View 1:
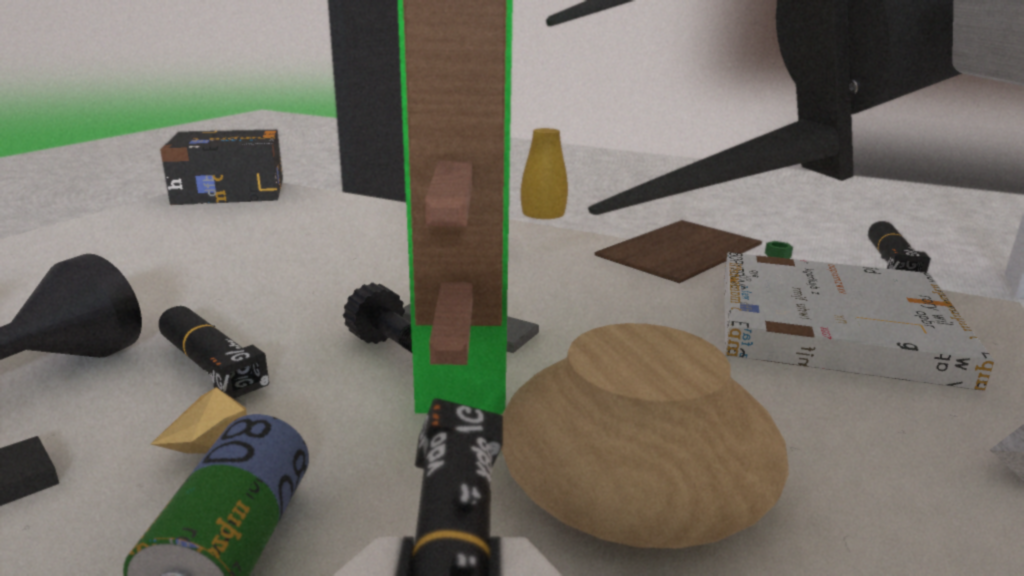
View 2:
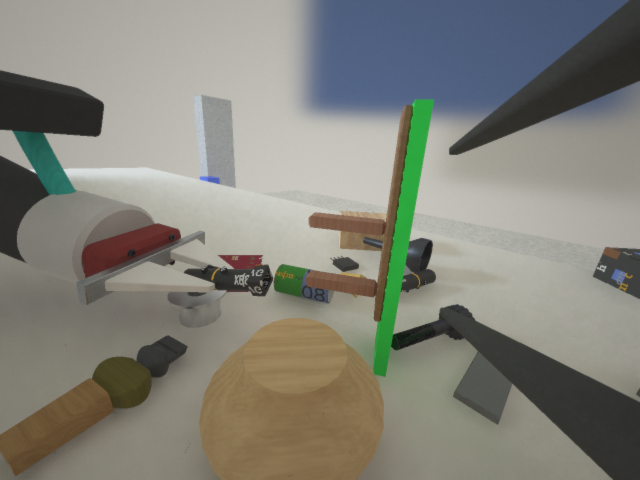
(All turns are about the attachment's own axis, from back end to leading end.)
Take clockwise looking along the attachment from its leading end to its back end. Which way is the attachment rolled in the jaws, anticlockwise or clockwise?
Anticlockwise

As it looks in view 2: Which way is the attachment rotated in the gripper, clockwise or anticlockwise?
Anticlockwise

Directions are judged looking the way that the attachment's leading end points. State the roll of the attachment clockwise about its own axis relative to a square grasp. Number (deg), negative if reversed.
18
